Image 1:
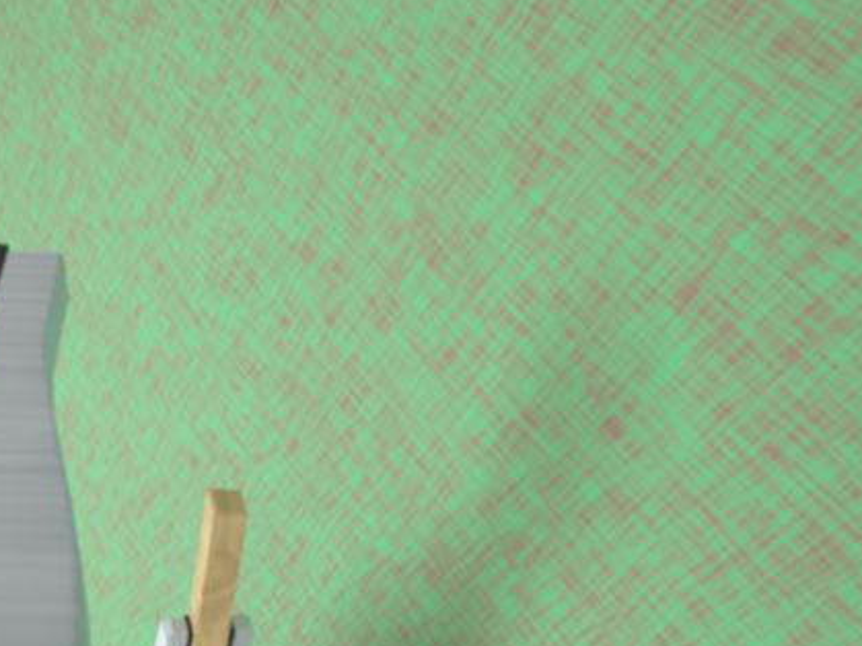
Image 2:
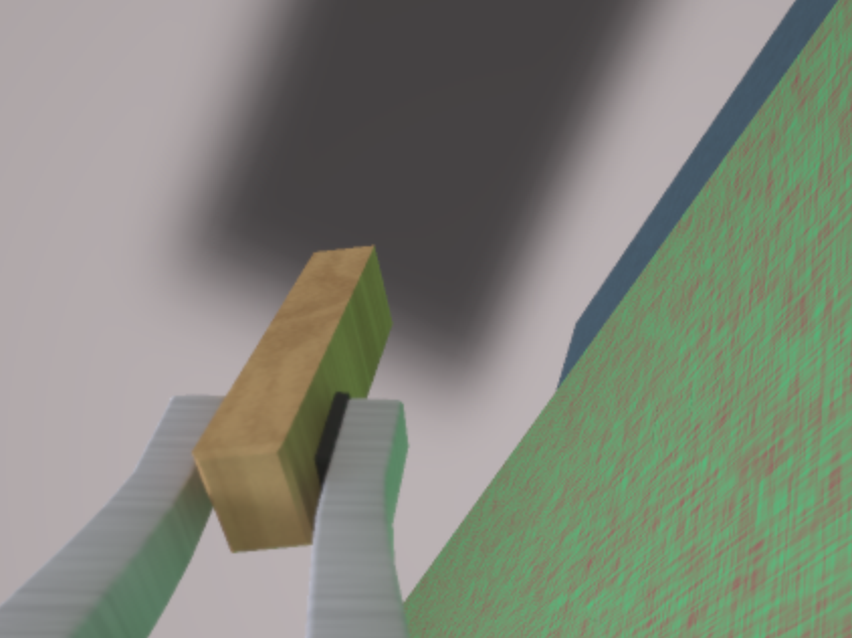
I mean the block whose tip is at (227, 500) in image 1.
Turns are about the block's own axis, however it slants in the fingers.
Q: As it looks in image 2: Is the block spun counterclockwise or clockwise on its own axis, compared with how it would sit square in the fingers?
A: Counterclockwise
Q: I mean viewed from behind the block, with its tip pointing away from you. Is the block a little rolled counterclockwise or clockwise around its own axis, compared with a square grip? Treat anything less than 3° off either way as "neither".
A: Counterclockwise
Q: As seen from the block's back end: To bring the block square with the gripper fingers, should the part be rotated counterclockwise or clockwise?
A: Clockwise
